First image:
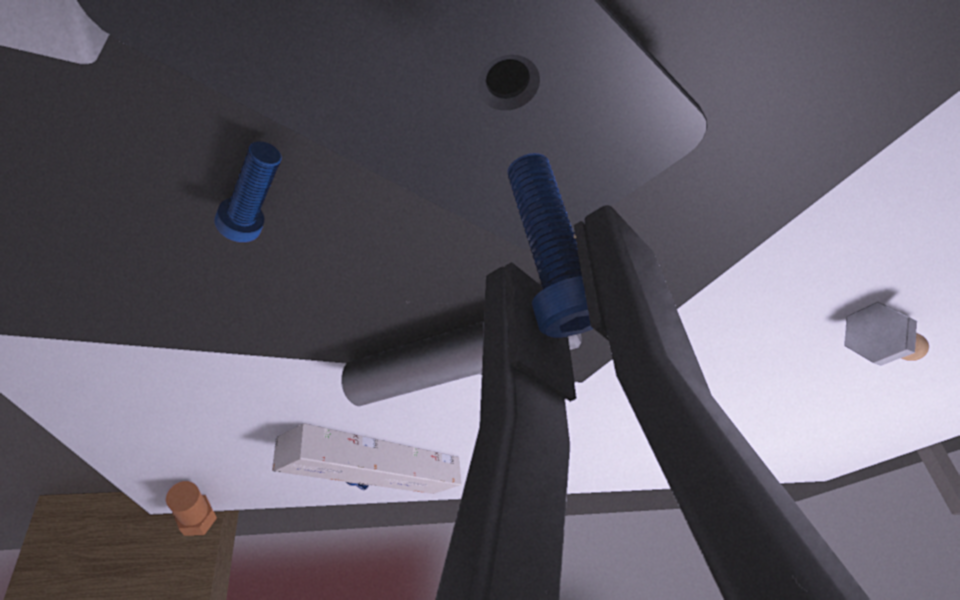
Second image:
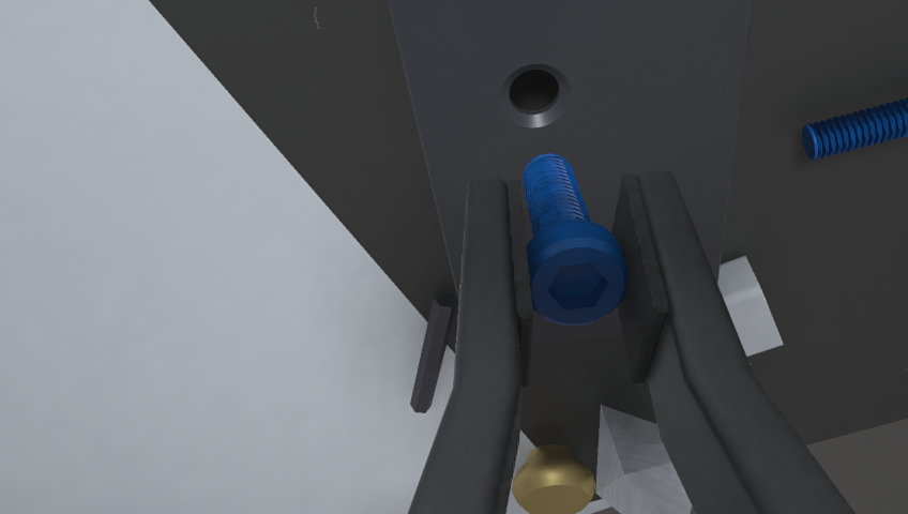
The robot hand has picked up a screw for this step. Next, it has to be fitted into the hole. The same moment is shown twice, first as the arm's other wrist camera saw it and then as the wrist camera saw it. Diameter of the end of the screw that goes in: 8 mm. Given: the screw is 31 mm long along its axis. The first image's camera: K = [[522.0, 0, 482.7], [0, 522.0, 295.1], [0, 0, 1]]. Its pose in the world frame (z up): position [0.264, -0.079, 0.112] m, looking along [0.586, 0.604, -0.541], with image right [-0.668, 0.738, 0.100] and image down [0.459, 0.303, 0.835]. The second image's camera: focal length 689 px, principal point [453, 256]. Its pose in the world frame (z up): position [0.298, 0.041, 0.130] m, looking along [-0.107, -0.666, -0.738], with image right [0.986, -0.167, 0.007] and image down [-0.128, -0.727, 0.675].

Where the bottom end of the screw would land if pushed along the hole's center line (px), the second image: [533, 96]

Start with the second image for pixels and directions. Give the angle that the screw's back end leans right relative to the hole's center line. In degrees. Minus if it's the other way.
2

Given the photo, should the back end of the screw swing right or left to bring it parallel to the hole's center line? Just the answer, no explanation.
Left
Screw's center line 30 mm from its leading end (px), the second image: [576, 282]
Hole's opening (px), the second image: [534, 96]
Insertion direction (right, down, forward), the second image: [-0.01, -0.67, 0.74]
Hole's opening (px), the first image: [508, 84]
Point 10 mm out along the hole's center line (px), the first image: [515, 115]
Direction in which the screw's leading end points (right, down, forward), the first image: [-0.23, -0.89, 0.40]

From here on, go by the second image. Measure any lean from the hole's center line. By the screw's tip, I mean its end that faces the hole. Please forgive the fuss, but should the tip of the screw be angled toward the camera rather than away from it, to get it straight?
Yes

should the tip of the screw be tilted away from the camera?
no
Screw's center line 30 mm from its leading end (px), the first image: [577, 317]
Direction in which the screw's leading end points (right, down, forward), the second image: [0.00, -0.52, 0.86]
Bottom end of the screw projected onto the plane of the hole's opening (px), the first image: [510, 83]
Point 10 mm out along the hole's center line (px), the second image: [540, 126]
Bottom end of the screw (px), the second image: [547, 176]
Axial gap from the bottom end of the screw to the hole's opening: 24.5 mm
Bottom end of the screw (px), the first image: [527, 166]

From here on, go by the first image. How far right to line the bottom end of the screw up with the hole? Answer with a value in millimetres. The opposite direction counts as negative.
-0.3

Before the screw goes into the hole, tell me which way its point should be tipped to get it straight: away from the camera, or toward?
Away

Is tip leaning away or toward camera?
toward
